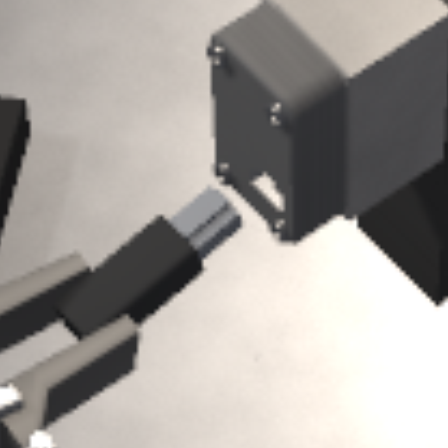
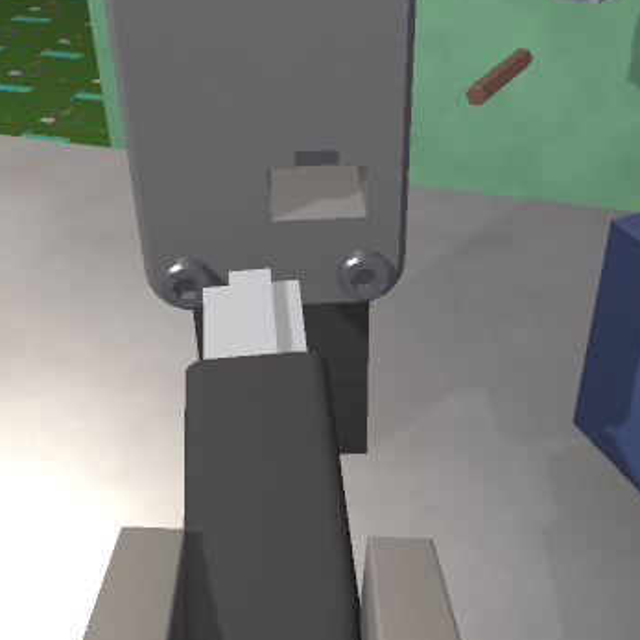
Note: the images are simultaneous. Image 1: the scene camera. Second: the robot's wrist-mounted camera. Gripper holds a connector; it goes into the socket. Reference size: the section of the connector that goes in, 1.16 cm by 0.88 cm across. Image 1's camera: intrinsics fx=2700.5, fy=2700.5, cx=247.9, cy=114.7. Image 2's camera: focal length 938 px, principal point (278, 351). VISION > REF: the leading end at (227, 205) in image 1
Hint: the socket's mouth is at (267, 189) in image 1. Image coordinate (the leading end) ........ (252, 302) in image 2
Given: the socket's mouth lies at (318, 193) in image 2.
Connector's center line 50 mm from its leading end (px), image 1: (77, 330)
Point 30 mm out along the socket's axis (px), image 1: (171, 251)
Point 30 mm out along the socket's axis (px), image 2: (333, 338)
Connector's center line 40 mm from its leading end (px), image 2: (271, 590)
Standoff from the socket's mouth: 6.4 mm
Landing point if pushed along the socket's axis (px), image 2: (253, 274)
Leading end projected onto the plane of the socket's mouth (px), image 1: (246, 192)

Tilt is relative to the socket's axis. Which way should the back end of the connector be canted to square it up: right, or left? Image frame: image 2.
It should be canted left.

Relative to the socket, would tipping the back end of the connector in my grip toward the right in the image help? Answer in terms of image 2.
No

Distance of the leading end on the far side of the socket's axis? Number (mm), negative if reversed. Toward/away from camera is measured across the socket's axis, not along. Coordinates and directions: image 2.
11.2

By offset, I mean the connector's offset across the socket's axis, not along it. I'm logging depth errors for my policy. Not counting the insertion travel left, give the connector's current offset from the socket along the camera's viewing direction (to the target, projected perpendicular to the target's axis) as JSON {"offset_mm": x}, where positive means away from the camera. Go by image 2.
{"offset_mm": 11.2}

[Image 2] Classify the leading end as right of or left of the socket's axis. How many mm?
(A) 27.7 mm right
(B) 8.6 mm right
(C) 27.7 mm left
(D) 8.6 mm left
D

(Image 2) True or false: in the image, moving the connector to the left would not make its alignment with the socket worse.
False

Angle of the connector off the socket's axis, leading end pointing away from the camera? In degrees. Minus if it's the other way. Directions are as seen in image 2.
-9

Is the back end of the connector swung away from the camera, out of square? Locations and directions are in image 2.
Yes
